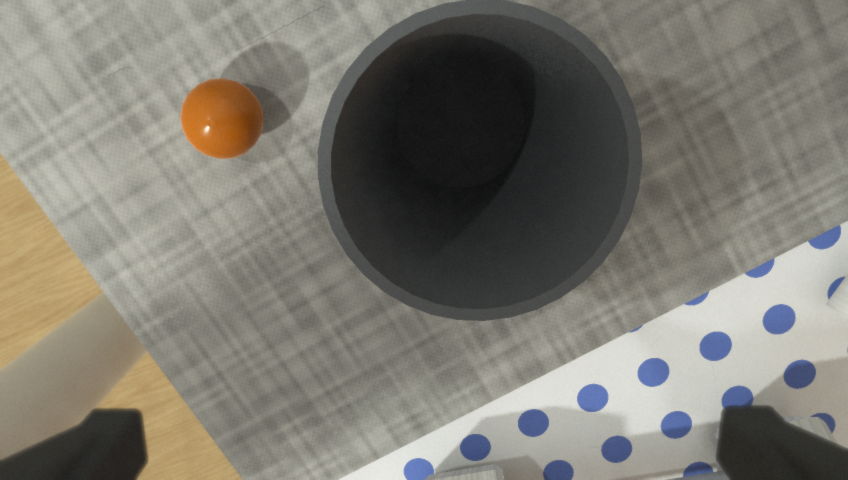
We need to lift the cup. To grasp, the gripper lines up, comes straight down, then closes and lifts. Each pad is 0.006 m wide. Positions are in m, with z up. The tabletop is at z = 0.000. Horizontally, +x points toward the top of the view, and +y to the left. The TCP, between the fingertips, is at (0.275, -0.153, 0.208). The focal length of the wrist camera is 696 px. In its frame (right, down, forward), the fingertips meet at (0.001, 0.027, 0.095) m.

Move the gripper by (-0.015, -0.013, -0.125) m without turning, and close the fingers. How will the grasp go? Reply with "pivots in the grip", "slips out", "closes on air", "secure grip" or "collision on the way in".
slips out
